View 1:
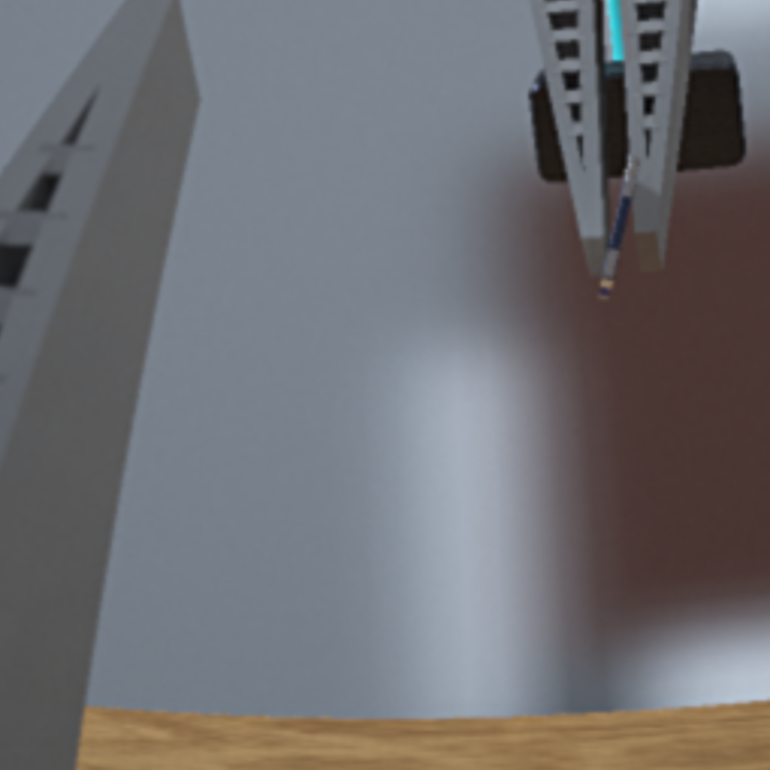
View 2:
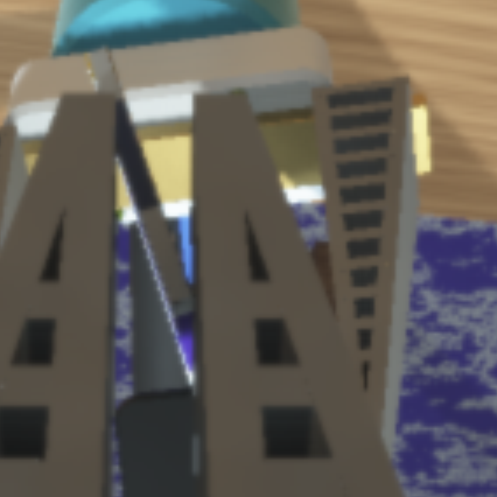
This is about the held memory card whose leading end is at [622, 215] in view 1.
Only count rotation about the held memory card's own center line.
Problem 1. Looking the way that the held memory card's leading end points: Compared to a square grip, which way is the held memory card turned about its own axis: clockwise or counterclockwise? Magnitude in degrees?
counterclockwise, 17 degrees
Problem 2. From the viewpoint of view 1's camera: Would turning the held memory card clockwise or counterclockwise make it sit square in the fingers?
counterclockwise
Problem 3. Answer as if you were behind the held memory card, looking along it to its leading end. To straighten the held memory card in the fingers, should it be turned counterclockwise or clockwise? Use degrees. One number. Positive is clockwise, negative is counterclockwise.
17
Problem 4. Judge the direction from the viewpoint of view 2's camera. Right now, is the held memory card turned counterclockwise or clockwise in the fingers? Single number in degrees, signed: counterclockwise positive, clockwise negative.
17
